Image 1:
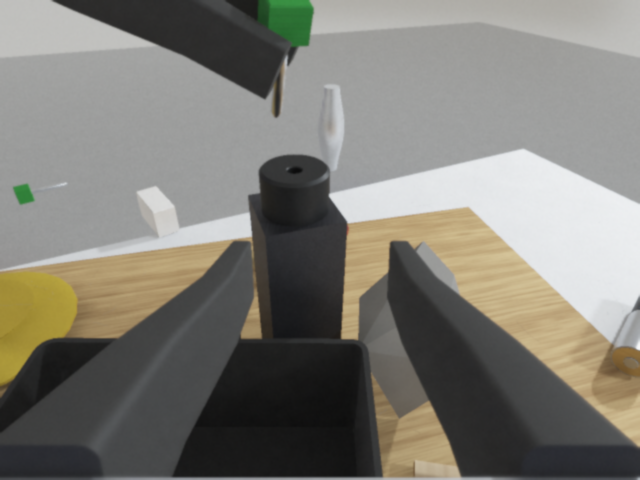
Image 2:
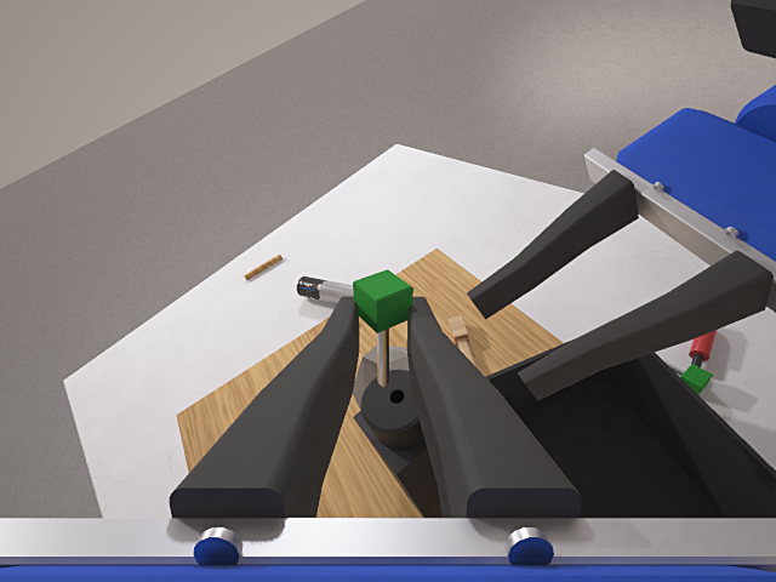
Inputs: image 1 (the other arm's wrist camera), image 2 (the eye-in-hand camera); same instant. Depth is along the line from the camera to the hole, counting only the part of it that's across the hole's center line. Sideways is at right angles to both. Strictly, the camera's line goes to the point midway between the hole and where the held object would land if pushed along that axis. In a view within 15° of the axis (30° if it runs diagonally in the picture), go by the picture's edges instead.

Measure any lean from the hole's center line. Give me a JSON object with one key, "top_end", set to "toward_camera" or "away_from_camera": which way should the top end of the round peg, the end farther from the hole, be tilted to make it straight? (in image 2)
{"top_end": "toward_camera"}
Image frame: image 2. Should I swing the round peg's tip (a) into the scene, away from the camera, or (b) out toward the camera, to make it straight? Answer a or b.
a
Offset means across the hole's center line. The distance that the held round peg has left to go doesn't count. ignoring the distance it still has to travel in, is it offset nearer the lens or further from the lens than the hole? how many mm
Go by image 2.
nearer the lens, 6.2 mm
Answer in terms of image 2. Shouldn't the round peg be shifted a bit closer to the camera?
No
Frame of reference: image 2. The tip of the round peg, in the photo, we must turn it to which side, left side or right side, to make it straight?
right
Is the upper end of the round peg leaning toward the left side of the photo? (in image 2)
No
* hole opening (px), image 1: [294, 169]
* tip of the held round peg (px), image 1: [275, 115]
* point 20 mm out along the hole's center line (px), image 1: [293, 119]
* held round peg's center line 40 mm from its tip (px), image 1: [285, 4]
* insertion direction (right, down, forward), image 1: [-0.02, 0.82, 0.57]
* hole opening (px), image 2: [397, 396]
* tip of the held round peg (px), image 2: [383, 385]
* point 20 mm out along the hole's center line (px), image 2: [384, 369]
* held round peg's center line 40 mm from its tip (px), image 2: [382, 290]
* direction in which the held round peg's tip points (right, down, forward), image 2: [0.00, 0.84, 0.55]
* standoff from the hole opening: 20.6 mm
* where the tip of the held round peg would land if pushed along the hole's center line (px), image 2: [397, 411]
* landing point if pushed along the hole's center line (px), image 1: [278, 167]
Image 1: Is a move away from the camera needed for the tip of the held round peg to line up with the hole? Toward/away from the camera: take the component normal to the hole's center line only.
no
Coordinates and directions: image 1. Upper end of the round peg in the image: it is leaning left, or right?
right
